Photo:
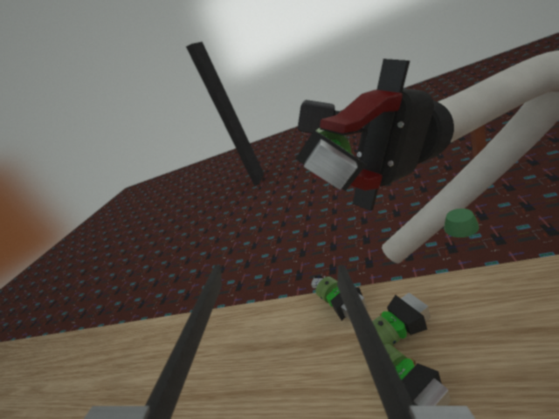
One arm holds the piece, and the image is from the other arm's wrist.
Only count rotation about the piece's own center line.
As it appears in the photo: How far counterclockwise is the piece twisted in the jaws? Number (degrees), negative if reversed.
-26
